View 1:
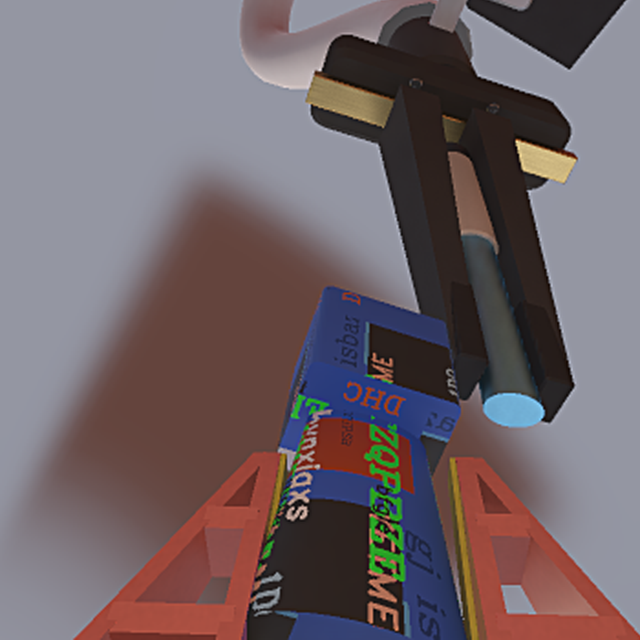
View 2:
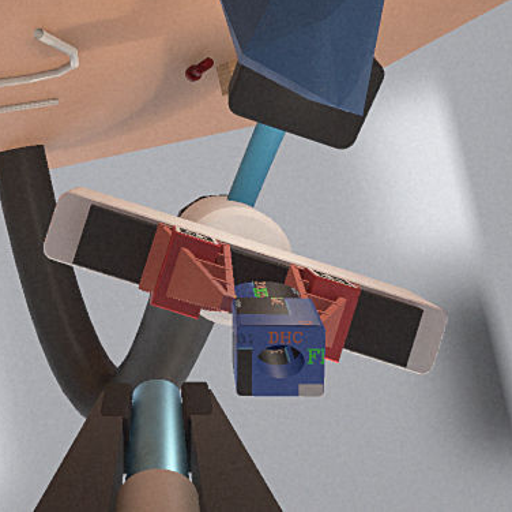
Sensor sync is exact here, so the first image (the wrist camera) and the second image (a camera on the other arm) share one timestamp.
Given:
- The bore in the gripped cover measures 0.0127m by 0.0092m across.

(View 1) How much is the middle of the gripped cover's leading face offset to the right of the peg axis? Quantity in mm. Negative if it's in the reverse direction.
-26
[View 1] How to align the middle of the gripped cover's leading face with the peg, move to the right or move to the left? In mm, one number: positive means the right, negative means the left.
+26
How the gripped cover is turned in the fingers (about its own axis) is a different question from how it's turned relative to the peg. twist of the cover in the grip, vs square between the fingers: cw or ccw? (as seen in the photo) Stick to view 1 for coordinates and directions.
cw
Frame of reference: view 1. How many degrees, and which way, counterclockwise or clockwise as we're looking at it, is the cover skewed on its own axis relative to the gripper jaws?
17.8 degrees clockwise
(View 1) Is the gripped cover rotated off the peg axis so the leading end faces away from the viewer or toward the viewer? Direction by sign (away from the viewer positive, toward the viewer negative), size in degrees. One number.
+8.8
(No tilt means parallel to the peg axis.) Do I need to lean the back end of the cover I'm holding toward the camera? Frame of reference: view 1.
No.
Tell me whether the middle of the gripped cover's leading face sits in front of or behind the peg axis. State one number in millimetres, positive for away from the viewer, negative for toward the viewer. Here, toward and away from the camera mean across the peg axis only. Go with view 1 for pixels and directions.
-22
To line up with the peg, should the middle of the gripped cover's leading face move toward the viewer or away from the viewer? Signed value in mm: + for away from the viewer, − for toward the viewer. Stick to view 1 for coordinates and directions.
+22
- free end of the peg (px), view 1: (513, 410)
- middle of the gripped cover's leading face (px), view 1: (369, 347)
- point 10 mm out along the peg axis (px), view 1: (525, 459)
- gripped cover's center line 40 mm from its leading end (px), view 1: (361, 577)
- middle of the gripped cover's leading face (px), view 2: (280, 361)
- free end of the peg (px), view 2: (156, 396)
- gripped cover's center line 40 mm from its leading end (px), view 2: (265, 305)
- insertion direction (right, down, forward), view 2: [0.03, -0.01, -1.00]
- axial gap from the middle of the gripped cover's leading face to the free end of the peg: 2 mm
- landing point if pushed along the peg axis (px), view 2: (282, 364)
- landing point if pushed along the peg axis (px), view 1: (369, 339)
